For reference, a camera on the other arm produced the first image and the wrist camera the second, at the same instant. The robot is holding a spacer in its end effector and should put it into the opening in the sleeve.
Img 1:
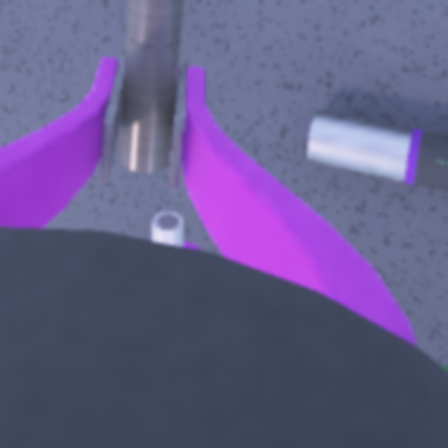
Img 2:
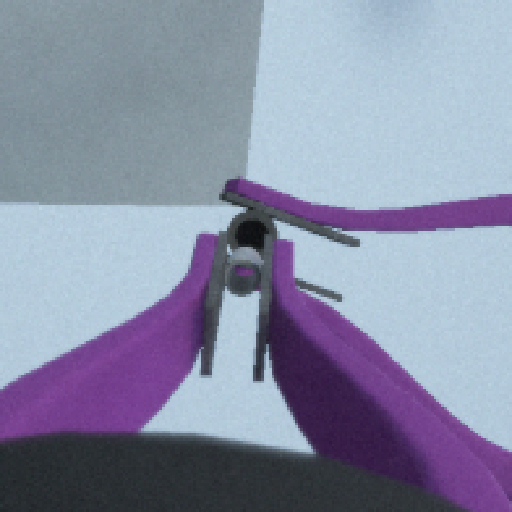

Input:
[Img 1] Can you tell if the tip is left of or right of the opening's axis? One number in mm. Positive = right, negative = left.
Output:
6
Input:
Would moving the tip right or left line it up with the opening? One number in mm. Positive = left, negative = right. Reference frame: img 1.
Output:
6
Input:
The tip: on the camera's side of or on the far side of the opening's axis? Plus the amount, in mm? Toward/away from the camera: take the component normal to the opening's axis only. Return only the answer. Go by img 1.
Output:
0 mm
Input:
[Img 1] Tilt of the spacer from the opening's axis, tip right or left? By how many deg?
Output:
4.9° left
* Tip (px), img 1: [167, 221]
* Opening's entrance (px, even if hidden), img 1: [145, 157]
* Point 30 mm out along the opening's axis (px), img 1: [137, 278]
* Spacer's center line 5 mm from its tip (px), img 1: [168, 241]
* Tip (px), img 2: [245, 263]
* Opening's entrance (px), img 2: [252, 235]
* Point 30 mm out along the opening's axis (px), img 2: [255, 236]
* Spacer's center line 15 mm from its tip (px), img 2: [242, 273]
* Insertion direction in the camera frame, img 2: [0.00, 0.13, 0.99]
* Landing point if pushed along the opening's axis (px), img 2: [244, 261]
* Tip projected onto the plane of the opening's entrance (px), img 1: [172, 160]
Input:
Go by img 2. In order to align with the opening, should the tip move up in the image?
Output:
Yes
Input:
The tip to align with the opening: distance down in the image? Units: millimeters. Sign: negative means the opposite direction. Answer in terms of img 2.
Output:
-5
